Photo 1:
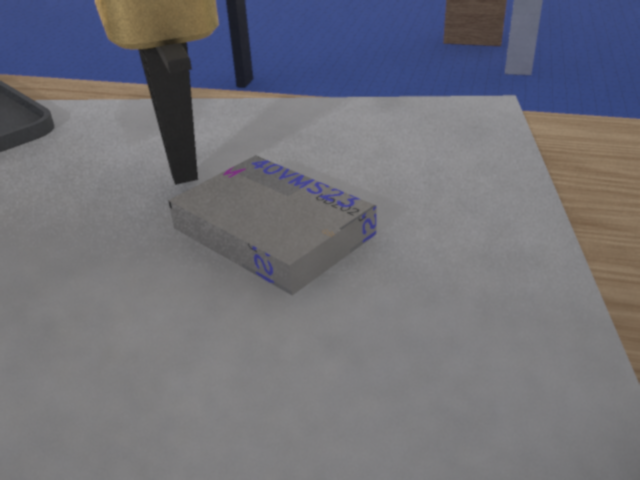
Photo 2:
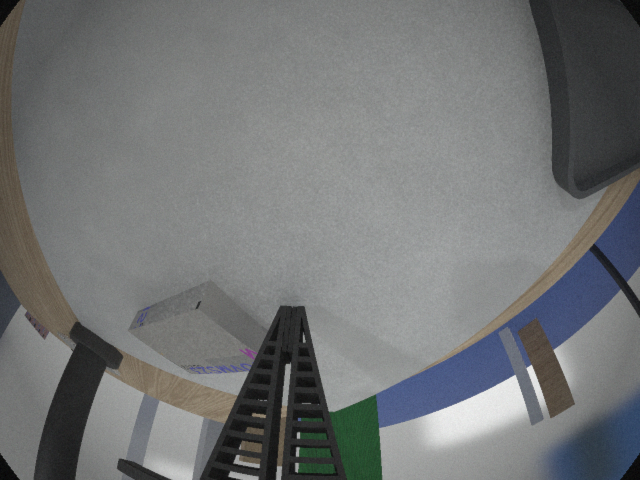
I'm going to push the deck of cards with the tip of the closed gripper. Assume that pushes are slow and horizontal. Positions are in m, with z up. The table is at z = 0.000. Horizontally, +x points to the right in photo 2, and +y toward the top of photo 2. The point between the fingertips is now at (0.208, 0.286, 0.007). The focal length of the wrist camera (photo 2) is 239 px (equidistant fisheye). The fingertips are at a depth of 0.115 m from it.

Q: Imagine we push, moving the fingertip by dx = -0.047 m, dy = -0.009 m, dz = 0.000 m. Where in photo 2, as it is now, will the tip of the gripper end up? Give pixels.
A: (213, 317)

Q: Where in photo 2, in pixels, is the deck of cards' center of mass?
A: (197, 339)

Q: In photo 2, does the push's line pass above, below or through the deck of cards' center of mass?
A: Above it

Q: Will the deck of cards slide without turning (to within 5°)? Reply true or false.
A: false

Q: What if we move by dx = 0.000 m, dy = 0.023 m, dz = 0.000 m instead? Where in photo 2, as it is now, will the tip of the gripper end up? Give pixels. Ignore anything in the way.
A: (289, 283)

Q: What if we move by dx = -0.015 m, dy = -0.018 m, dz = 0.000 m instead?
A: (269, 330)

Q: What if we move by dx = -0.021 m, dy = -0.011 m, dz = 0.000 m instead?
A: (257, 323)

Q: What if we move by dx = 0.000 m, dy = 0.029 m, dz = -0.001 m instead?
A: (288, 271)
